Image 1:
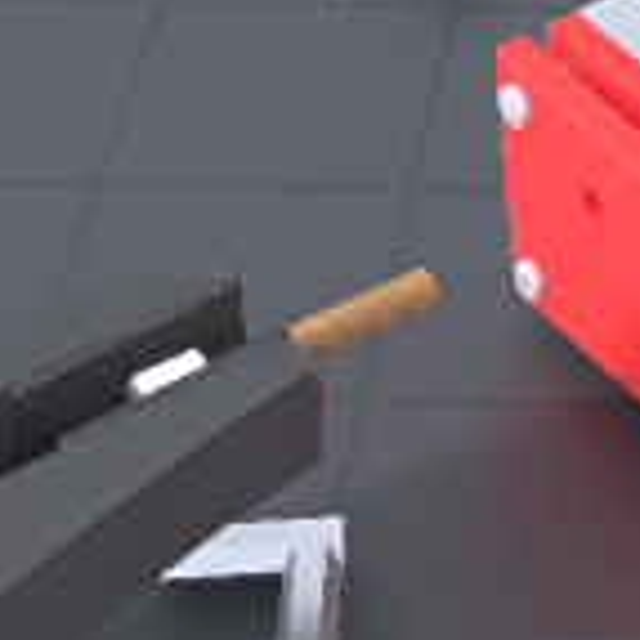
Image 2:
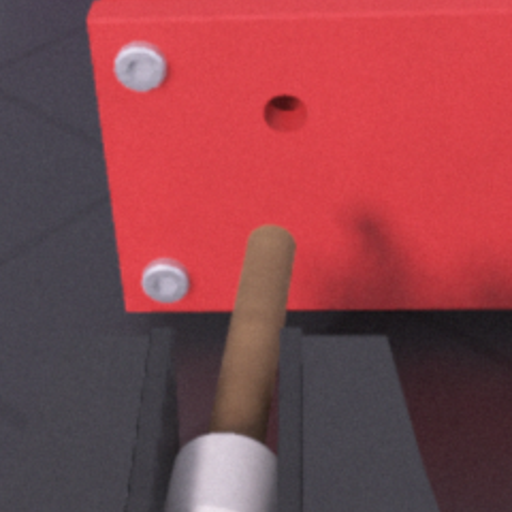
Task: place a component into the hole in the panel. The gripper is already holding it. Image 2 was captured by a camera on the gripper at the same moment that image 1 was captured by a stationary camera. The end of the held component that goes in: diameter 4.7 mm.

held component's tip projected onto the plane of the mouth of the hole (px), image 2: [285, 113]
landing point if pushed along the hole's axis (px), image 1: [593, 206]
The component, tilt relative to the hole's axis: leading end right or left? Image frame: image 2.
right
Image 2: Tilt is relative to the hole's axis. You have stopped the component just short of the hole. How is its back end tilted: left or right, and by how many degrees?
Left, 3°
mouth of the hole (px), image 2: [285, 113]
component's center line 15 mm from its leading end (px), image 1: [317, 335]
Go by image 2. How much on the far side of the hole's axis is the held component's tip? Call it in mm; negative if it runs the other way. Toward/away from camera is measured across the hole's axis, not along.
0.0
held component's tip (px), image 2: [272, 244]
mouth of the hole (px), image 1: [593, 206]
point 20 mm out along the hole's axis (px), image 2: [274, 220]
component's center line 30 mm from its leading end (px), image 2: [228, 481]
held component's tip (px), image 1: [429, 285]
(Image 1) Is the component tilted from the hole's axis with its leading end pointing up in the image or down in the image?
down
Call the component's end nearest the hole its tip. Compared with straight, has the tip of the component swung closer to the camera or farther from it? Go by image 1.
closer
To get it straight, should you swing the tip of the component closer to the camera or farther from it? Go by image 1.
farther
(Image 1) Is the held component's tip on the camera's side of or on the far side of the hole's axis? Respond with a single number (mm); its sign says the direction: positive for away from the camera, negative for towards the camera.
0.0
